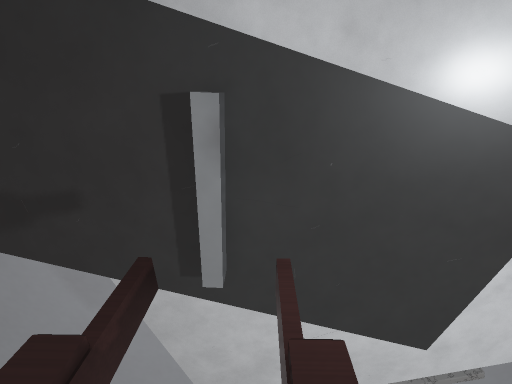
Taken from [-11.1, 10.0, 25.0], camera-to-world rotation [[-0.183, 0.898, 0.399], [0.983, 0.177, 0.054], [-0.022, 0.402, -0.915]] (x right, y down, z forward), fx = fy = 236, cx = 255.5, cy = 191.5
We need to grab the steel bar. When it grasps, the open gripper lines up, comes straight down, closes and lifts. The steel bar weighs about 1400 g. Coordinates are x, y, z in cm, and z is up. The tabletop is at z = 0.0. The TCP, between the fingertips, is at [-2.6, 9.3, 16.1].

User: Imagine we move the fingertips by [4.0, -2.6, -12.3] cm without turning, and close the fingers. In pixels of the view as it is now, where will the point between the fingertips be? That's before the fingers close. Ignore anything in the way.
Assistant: [207, 212]

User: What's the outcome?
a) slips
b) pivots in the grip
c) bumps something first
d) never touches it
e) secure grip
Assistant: d

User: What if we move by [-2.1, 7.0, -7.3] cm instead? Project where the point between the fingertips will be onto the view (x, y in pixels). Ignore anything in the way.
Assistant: [328, 197]

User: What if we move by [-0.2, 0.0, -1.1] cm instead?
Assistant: [219, 254]
